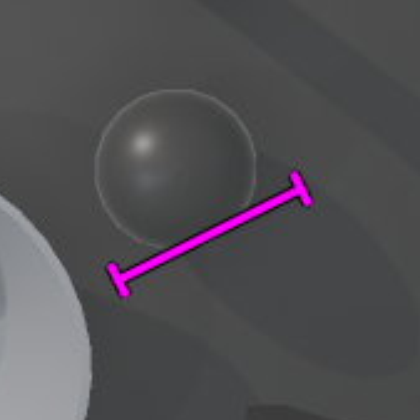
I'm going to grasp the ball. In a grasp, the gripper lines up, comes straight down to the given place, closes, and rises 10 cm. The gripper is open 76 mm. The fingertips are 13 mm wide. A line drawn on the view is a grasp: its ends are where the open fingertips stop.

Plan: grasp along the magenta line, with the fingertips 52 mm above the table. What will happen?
It slips out as the fingers close.
